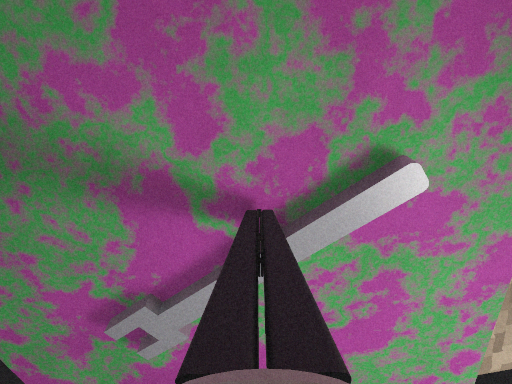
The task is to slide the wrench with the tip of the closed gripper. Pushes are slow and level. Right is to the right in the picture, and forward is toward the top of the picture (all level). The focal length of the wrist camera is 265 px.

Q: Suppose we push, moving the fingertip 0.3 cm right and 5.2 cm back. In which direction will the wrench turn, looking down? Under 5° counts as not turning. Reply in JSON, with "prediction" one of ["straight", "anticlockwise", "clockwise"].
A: {"prediction": "clockwise"}

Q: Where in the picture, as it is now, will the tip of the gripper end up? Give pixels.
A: (263, 282)

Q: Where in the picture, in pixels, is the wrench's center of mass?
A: (234, 277)

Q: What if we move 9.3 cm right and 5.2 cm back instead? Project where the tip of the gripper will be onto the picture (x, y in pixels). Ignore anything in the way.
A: (391, 281)

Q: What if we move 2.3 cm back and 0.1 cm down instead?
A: (259, 248)

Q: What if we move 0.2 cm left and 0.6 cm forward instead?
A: (257, 211)

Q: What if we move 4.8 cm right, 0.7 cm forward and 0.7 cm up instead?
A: (343, 215)
